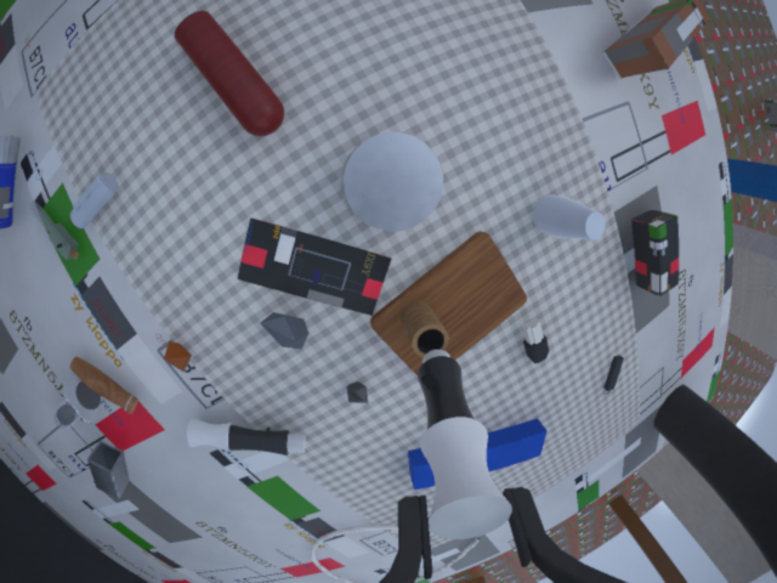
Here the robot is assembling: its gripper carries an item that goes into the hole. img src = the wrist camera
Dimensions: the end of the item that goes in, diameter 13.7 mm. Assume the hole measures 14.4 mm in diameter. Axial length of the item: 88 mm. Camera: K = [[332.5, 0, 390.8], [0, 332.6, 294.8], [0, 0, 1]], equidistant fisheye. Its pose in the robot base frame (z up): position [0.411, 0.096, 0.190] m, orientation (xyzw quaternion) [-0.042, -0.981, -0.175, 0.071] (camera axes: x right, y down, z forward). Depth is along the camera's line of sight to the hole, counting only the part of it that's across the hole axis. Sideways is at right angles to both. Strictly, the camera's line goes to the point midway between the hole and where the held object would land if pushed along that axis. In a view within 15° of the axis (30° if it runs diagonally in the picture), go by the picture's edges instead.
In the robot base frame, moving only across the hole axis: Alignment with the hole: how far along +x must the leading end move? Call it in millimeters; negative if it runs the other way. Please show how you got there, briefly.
Move right ≈ 2.1 mm, along [-0.91, -0.41, 0.00]
Move farther from the camera ≈ -0.9 mm, along [-0.41, 0.91, 0.00]
x: 2.1 × -0.91 + -0.9 × -0.41 = -1.5 mm
Answer: -1.5
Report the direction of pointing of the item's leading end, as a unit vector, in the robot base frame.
[-0.16, 0.02, -0.99]
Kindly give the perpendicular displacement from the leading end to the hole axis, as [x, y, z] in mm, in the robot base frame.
[-1.6, -1.7, 0.0]
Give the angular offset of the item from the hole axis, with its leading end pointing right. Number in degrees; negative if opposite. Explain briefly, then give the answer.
Leading end at (436,361)
50 mm back along its center line: (452,431)
If it were straight, that would be at (473,430)
The difference has a component of 18.9 px left
At about 2.8 px/mm, that's 18.9 / 2.8 = 6.8 mm
Its tail end leans asin(6.8 / 50) = 8° that way, so its leading end points right
Answer: 8
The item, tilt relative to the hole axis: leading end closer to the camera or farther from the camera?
Farther
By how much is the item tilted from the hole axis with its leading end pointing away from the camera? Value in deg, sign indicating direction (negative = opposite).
5
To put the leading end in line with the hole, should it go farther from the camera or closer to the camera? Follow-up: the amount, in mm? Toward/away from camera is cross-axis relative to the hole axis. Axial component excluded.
0.9 mm closer
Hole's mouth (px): (430,341)
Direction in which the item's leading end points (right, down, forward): [0.00, -0.33, 0.94]
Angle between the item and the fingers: 0°
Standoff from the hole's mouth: 16.8 mm
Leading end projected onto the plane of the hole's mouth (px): (428,344)
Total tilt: 9°
